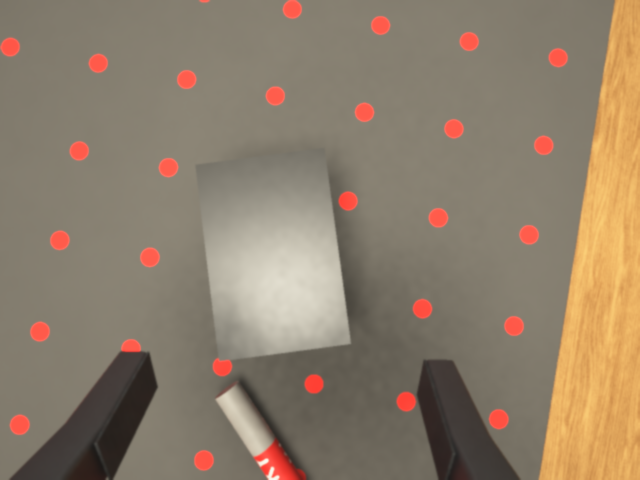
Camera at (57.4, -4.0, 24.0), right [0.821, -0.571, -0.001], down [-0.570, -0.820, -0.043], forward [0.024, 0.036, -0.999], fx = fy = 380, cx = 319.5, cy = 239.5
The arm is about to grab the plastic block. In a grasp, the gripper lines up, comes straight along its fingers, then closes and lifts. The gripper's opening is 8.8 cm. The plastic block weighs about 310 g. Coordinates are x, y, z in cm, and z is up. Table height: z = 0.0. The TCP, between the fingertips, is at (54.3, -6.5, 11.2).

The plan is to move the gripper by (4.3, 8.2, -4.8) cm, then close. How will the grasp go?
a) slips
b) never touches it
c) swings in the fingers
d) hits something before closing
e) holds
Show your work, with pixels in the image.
Open fingertips: (178, 140) and (366, 145)
Their height above the table: 6.4 cm
Way in: clear.
Between the pads: nothing. They close 0.3 cm short of it.
Answer: b
